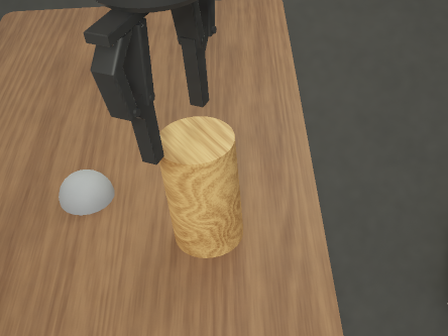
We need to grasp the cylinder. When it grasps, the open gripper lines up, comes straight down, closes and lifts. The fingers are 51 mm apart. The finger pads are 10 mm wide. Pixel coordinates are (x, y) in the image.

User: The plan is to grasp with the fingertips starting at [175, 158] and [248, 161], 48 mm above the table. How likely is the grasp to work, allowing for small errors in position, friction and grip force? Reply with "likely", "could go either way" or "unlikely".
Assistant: unlikely
